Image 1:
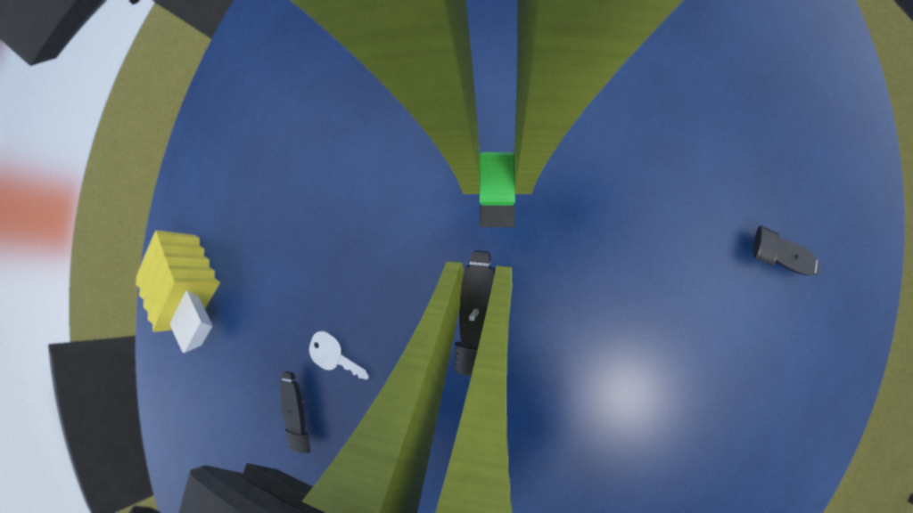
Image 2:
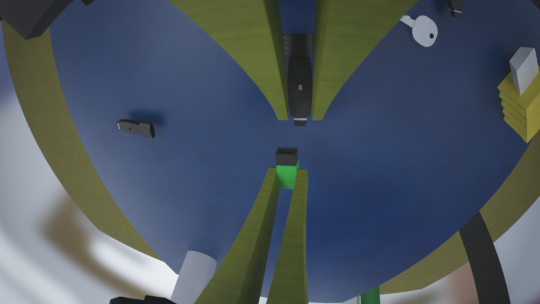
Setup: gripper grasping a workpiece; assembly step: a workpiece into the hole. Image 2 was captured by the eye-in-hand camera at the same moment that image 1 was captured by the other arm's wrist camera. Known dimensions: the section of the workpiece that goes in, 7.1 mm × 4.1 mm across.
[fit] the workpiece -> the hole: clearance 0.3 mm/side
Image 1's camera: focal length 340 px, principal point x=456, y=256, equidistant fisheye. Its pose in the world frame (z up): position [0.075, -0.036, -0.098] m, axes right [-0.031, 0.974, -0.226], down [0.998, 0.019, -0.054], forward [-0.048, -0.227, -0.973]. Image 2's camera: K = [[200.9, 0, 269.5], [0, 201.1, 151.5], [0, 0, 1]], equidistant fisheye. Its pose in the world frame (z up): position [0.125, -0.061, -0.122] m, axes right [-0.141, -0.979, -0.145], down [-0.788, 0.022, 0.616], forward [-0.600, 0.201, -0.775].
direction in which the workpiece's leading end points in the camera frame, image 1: [0.04, -0.98, -0.19]
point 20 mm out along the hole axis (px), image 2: x=282, y=115
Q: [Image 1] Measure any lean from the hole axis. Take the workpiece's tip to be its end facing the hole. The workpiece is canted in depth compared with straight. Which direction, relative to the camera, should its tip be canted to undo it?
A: Away from the camera
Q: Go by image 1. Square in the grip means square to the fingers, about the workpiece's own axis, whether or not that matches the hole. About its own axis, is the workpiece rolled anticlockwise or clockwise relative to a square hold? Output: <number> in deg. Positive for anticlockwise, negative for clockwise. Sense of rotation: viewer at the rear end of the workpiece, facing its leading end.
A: 1
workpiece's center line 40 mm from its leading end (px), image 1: x=475, y=350
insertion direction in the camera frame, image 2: [0.12, 0.86, 0.49]
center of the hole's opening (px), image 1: x=497, y=227
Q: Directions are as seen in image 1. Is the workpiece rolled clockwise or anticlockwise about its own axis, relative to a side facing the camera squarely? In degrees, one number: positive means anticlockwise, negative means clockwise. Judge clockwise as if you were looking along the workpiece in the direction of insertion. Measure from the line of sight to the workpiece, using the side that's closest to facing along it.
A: 11
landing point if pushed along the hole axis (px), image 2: x=301, y=139
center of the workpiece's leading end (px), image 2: x=300, y=125
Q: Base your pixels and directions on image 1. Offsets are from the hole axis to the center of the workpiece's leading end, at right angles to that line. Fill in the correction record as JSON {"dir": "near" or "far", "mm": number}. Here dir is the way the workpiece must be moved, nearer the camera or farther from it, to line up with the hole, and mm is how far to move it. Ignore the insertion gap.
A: {"dir": "near", "mm": 14}
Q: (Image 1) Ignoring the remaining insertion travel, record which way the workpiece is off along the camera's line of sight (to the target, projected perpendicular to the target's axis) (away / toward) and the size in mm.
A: Away, 14 mm
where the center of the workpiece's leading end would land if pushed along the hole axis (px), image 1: x=481, y=227
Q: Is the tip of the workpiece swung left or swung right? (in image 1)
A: It's swung right.
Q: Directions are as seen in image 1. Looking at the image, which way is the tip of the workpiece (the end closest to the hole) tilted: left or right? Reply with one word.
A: right
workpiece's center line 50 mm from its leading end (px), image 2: x=298, y=35
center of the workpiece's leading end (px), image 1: x=480, y=251
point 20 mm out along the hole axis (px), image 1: x=496, y=288
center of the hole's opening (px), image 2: x=286, y=150
